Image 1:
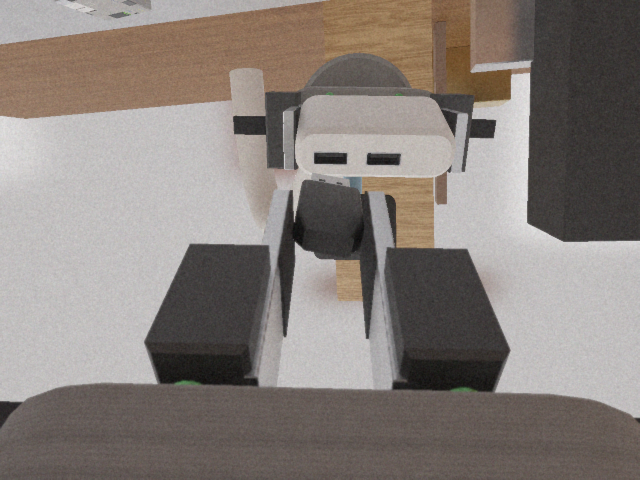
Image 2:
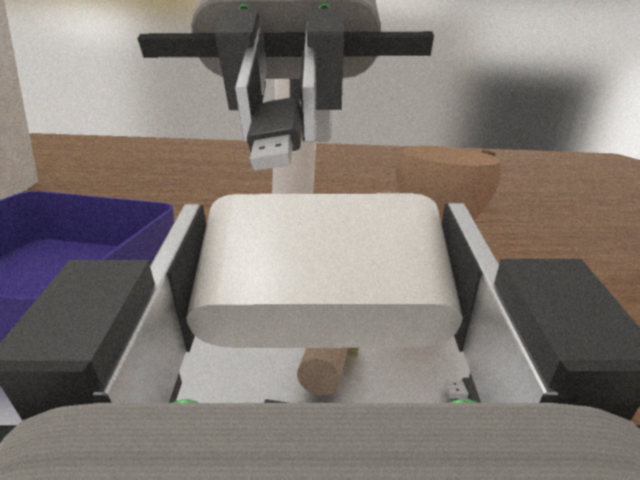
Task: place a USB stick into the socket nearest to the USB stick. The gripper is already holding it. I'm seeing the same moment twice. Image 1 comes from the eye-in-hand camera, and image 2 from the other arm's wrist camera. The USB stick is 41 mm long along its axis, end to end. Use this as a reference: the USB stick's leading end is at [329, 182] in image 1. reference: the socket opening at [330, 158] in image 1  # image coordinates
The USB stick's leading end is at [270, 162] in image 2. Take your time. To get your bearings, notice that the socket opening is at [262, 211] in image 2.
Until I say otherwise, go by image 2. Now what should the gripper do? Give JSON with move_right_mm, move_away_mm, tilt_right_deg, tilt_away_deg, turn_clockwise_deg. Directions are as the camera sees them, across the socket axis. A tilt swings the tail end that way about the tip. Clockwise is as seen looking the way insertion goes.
{"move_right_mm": -0.7, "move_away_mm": -4.7, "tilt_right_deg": -2, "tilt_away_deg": -11, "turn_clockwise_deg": -10}

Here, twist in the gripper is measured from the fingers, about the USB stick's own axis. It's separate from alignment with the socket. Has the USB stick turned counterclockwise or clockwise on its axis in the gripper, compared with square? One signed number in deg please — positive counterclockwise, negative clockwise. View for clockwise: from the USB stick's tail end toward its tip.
-10

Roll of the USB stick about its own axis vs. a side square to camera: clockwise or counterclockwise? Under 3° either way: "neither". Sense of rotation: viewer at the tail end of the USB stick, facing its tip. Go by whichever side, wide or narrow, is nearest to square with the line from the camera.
Clockwise

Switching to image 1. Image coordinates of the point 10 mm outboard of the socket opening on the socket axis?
[330, 171]

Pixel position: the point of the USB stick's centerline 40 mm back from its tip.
[327, 240]

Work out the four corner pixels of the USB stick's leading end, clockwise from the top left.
[312, 172], [349, 179], [346, 192], [309, 185]

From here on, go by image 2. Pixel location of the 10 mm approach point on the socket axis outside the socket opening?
[265, 185]

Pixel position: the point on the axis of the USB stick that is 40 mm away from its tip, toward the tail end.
[279, 108]

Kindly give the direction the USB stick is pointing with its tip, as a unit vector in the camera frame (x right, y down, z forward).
[0.00, 0.64, -0.76]

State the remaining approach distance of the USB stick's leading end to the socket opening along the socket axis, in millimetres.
25.1 mm

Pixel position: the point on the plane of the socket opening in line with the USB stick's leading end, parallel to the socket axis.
[263, 223]

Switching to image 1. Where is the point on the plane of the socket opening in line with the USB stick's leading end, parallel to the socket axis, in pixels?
[330, 146]
